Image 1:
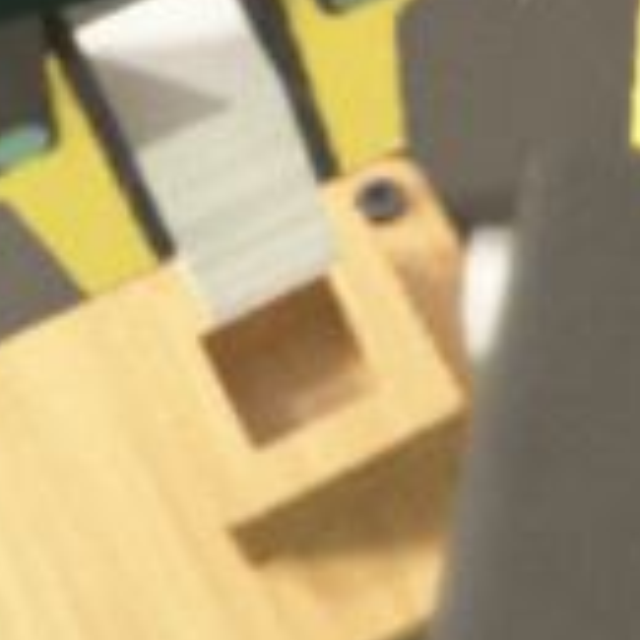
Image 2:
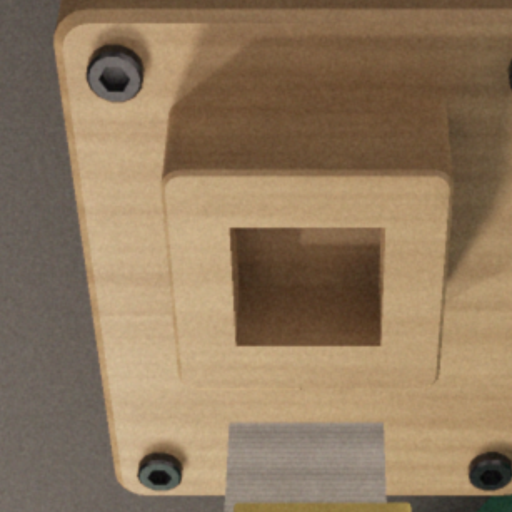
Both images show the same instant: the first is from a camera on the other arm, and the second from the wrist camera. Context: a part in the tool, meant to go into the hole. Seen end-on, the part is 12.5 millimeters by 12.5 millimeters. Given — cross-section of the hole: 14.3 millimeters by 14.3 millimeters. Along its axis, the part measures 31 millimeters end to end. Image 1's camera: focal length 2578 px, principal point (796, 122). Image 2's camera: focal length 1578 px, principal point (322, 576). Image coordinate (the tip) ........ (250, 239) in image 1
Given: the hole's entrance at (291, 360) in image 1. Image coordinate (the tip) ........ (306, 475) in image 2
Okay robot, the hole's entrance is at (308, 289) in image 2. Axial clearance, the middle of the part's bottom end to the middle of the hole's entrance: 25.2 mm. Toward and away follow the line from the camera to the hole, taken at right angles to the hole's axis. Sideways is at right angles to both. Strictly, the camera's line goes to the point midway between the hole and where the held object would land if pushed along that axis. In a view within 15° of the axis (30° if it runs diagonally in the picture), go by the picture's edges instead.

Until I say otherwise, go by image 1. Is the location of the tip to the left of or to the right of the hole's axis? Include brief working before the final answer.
Tip at (250, 239), hole at (291, 360)
Gap along the axis ≈ 25.2 mm
Pushed straight in, it lands at (299, 357)
Its miss has a component of 8.5 px to the right
Scale that way ≈ 10.47 px/mm
Offset = 8.5 / 10.47 = 0.8 mm
Final answer: Right
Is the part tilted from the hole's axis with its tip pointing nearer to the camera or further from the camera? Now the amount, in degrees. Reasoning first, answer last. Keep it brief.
Tip at (250, 239)
30 mm back along its center line: (178, 65)
If it were straight, that would be at (178, 65)
The difference has a component of 0.5 px further from the camera
At about 10.57 px/mm, that's 0.5 / 10.57 = 0.0 mm
Its tail end leans asin(0.0 / 30) = 0° that way
Final answer: 0 deg
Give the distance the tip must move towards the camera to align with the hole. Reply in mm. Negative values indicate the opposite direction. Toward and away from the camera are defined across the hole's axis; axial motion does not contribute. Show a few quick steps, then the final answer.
Image 1: tip at (250, 239), hole at (291, 360)
Image 2: tip at (306, 475), hole at (308, 289)
Let g be the gap along the axis, d the offset away from image 1's camera, and s the offset to the right in image 1
s ≈ 0.8 mm
In image 1 it looks 11.4 mm out along the axis: 0.45 g + 0.89 d = 11.4
In image 2 it looks 15.4 mm out along the axis: 0.64 g - 0.05 d - 0.77 s = 15.4
Solving: g = 25.0 mm, d = 0.1 mm
Final answer: 0.1
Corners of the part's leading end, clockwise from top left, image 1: (158, 216), (285, 155), (344, 261), (214, 326)
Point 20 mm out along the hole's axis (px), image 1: (253, 268)
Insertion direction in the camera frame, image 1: [0.01, 0.50, 0.87]
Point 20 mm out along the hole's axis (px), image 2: (307, 439)
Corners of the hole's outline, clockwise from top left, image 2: (229, 227), (385, 227), (381, 346), (235, 346)
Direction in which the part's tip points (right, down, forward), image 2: [0.00, -0.76, 0.65]
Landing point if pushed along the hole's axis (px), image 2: (308, 282)
